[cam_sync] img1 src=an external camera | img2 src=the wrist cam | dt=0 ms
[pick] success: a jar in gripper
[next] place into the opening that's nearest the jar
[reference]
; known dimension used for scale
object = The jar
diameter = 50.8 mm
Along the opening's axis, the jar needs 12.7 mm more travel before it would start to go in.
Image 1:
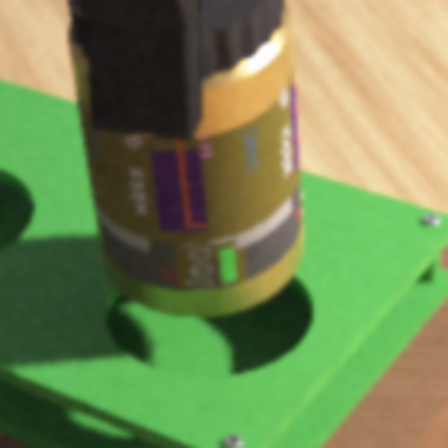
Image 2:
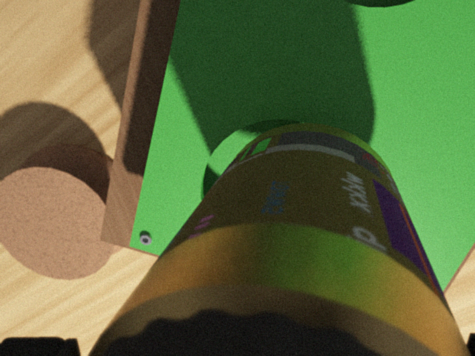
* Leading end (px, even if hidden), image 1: [202, 250]
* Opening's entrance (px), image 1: [208, 310]
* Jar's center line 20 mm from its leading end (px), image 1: [196, 192]
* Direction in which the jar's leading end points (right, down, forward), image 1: [0.17, 0.74, 0.65]
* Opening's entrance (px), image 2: [278, 196]
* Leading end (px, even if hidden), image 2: [305, 205]
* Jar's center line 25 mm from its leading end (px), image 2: [299, 250]
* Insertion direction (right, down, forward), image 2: [0.09, -0.37, 0.92]
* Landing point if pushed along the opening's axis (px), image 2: [302, 188]
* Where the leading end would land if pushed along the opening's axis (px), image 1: [204, 290]
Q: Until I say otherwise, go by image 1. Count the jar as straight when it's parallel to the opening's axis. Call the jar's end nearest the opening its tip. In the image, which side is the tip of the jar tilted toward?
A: Right
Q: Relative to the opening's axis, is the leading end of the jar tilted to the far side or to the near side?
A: Far side
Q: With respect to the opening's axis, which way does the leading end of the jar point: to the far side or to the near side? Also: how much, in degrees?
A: 7.5 degrees to the far side
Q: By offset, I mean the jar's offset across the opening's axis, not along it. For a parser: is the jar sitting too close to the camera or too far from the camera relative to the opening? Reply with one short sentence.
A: It is too far from the camera.
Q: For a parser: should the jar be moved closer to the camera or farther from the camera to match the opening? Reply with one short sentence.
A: It should be moved closer to the camera.
